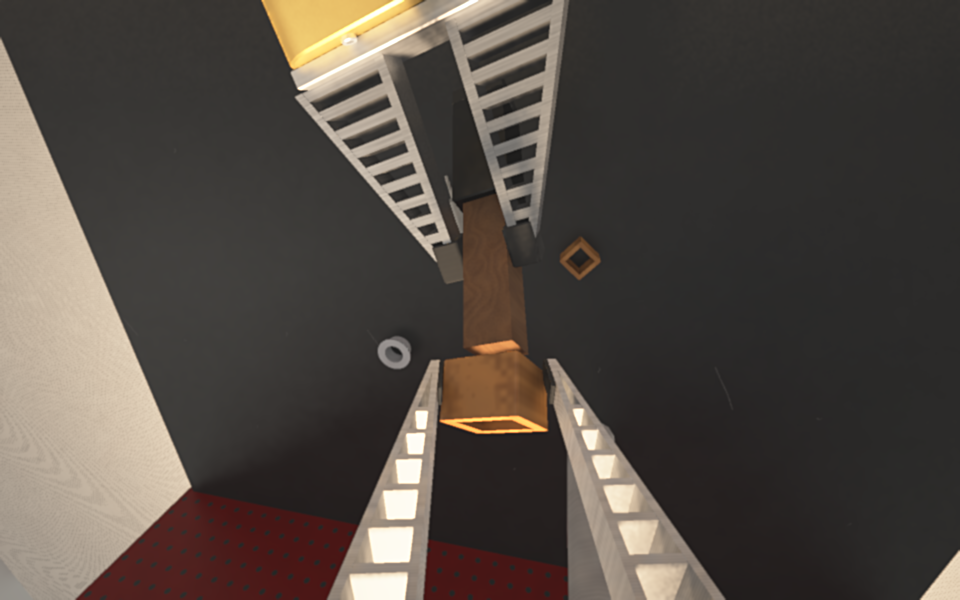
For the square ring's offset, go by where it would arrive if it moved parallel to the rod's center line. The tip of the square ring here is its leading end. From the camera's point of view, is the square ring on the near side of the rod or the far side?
The near side.

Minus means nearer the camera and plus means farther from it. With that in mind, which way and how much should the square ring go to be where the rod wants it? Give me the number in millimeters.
+2 mm

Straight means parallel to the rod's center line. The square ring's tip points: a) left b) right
b

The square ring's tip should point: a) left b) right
a

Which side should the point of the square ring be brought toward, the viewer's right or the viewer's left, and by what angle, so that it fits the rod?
The viewer's left, 3°

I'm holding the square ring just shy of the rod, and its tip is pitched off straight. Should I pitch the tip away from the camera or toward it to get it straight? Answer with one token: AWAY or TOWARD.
TOWARD
